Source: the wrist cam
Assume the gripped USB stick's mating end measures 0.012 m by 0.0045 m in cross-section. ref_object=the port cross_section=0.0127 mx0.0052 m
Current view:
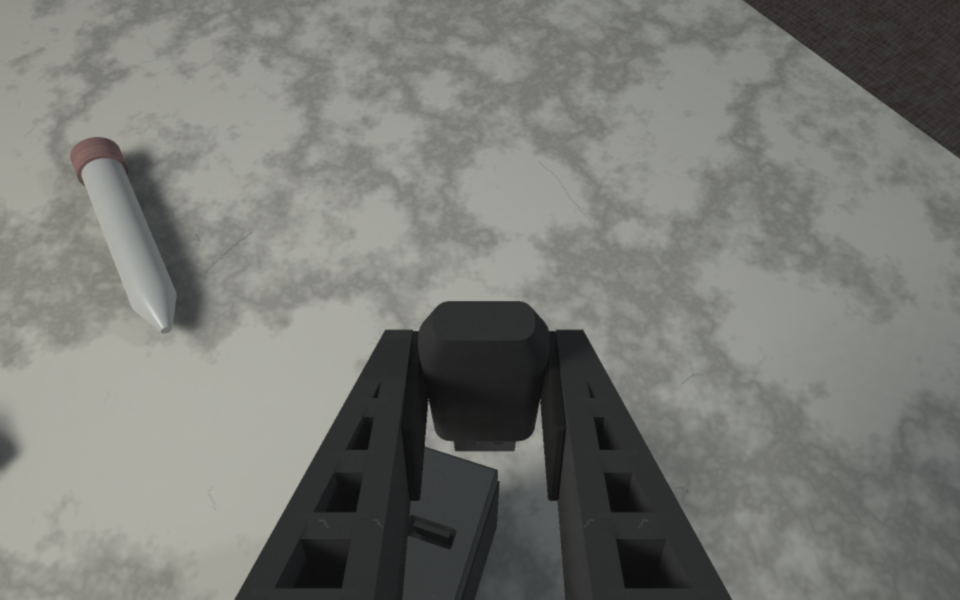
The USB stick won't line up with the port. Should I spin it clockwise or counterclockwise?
Spin it 18° clockwise.
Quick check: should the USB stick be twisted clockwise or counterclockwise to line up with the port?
clockwise
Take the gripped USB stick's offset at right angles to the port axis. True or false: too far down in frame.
False
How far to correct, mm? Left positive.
14 mm
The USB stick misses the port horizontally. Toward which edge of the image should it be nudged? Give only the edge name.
left
